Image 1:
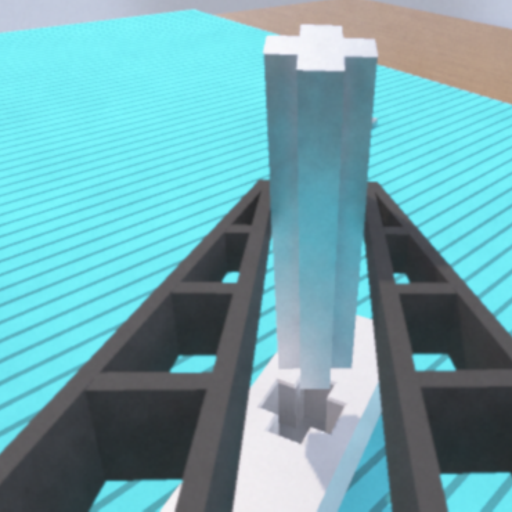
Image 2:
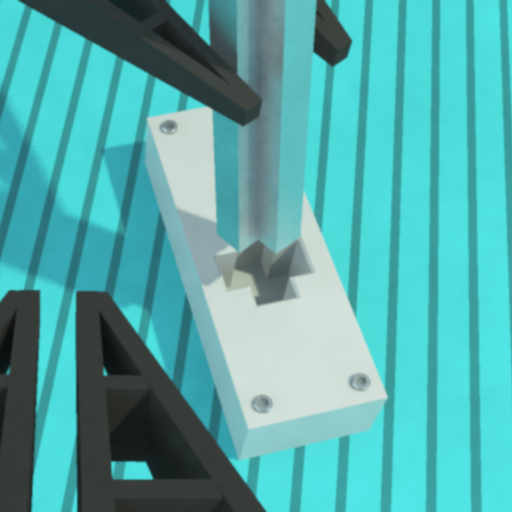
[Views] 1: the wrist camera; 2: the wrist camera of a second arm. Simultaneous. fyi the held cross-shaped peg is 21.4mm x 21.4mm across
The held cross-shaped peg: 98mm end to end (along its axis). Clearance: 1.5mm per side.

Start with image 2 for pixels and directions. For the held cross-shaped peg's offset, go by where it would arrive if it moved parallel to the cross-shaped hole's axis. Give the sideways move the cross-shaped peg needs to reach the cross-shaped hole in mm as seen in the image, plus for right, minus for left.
+3.7 mm
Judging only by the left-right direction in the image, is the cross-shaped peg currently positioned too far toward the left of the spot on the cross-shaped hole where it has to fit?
Yes
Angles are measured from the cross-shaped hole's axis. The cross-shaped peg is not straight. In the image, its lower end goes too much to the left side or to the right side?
right
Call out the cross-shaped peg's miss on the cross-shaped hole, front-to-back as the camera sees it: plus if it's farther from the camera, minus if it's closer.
-2.5 mm
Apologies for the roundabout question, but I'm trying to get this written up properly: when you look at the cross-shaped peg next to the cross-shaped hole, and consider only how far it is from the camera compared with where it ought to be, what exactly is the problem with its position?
It's too close to the camera
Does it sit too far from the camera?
No.
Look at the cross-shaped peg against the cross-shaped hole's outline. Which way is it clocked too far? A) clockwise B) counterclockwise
B
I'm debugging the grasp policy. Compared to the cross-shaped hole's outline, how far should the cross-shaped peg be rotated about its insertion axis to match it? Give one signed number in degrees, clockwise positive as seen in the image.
25°
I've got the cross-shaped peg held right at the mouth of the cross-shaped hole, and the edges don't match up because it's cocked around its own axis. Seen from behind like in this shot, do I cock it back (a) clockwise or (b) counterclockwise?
a
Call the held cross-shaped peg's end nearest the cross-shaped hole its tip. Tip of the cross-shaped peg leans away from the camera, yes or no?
No
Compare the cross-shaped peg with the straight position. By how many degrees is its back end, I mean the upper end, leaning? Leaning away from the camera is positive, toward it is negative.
+5°
